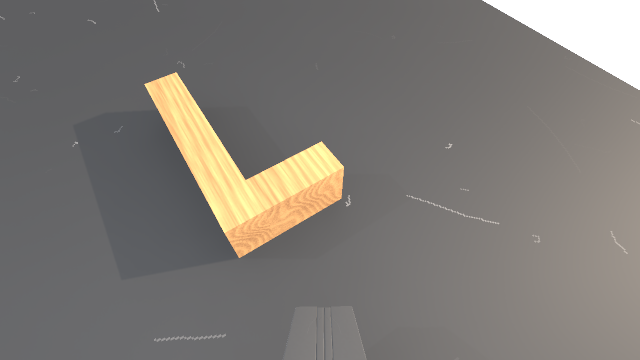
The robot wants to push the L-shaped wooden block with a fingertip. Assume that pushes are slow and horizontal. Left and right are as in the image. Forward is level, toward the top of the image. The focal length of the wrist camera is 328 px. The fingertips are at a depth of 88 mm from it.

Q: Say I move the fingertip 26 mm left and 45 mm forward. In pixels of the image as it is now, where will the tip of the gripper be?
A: (247, 194)

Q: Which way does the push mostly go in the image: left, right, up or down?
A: up

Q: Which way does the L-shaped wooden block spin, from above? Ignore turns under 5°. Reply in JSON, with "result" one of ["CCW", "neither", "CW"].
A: {"result": "neither"}

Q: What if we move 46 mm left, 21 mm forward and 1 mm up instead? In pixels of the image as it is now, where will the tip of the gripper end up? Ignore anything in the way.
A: (170, 260)

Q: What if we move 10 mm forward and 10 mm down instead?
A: (325, 307)

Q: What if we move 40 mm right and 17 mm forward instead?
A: (458, 274)

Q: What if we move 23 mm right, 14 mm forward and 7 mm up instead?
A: (406, 277)
